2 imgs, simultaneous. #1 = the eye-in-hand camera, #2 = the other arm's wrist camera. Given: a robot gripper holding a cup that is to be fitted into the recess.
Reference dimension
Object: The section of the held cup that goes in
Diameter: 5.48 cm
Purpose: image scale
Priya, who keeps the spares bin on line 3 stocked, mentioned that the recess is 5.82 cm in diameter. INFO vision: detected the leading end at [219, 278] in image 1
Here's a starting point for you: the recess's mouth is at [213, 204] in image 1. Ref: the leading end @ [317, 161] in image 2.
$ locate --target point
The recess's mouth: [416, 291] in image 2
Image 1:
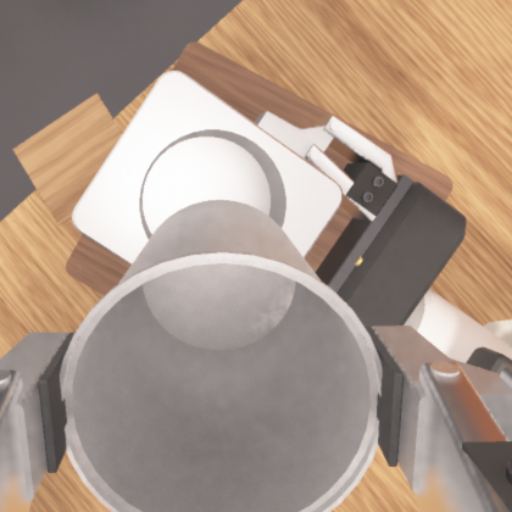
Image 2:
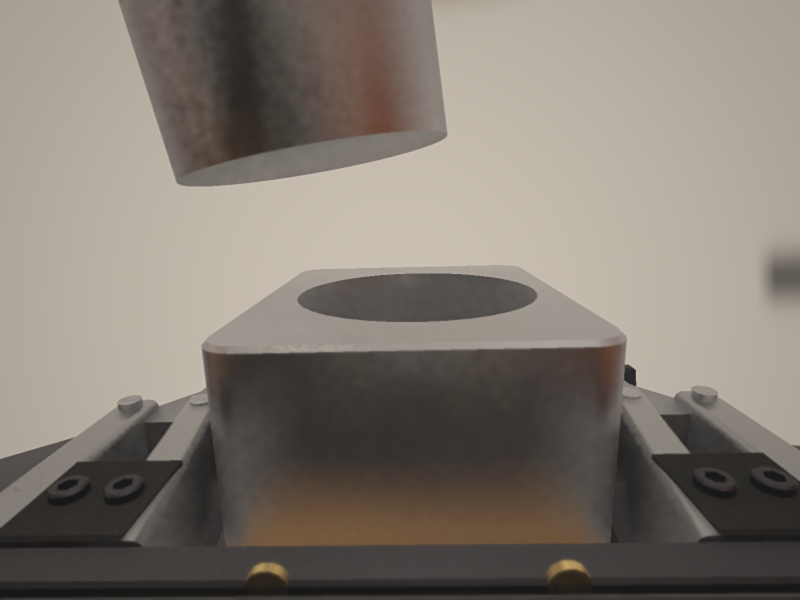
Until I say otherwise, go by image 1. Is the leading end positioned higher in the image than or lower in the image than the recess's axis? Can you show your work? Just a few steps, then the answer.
Leading end at [219, 278], recess at [213, 204]
Gap along the axis ≈ 30.7 mm
Pushed straight in, it lands at [212, 265]
Its miss has a component of 60.9 px toward the bottom of the picture
Scale that way ≈ 2.52 px/mm
Offset = 60.9 / 2.52 = 24.2 mm
=> lower

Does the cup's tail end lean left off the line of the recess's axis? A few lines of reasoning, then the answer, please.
Leading end at [219, 278]
50 mm back along its center line: [220, 335]
If it were straight, that would be at [236, 310]
The difference has a component of 16.0 px left
At about 3.86 px/mm, that's 16.0 / 3.86 = 4.1 mm
Its tail end leans asin(4.1 / 50) = 5° that way, so its leading end points right
=> yes

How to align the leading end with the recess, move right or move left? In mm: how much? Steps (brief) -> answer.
Leading end at [219, 278], recess at [213, 204]
Gap along the axis ≈ 30.7 mm
Pushed straight in, it lands at [212, 265]
Its miss has a component of 1.3 px left
Scale that way ≈ 2.52 px/mm
Offset = 1.3 / 2.52 = 0.5 mm
=> right, 0.5 mm

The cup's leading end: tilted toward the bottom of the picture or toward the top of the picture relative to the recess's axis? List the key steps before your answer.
Leading end at [219, 278]
50 mm back along its center line: [220, 335]
If it were straight, that would be at [236, 310]
The difference has a component of 25.4 px toward the bottom of the picture
At about 3.79 px/mm, that's 25.4 / 3.79 = 6.7 mm
Its tail end leans asin(6.7 / 50) = 8° that way, so its leading end points toward the top of the picture
=> up
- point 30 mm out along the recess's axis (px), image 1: [220, 207]
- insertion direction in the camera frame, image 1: [-0.09, -0.12, 0.99]
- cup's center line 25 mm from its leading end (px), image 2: [289, 32]
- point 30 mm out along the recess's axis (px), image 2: [414, 166]
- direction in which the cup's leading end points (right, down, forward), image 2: [0.18, 0.96, 0.21]
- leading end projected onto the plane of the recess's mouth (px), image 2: [326, 305]
